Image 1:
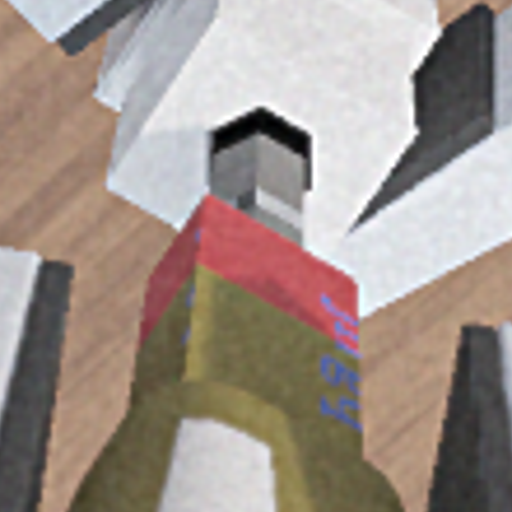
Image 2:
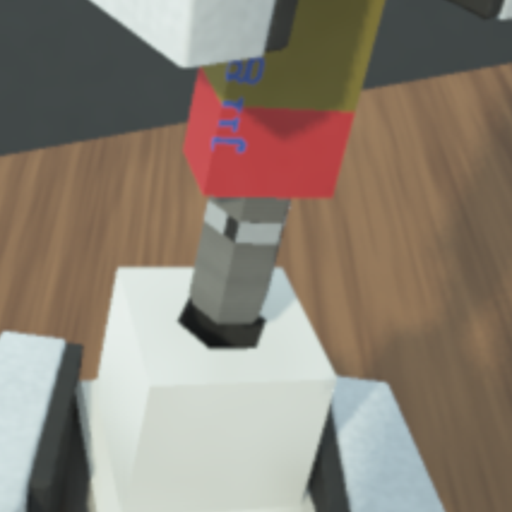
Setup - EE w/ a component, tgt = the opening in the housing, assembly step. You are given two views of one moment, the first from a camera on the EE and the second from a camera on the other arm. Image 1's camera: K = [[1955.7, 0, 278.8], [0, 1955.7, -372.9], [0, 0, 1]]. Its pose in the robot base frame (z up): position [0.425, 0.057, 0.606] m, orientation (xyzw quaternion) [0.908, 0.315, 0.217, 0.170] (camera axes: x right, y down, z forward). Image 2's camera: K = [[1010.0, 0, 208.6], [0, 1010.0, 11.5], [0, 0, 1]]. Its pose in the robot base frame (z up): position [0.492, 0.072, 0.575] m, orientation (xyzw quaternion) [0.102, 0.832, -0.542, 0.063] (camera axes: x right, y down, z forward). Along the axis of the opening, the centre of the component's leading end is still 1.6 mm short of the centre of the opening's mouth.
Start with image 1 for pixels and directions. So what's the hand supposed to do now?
It's lined up and straight, so slide it straight in.
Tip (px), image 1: (258, 173)
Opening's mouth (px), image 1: (259, 160)
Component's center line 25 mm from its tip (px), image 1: (241, 456)
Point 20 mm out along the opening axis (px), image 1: (246, 367)
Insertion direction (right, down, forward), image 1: [0.02, -0.22, 0.97]
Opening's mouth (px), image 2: (222, 320)
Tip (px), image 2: (226, 303)
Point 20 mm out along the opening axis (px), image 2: (279, 72)
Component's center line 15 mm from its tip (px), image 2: (269, 119)
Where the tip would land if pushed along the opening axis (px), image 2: (222, 320)
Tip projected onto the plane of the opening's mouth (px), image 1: (259, 160)
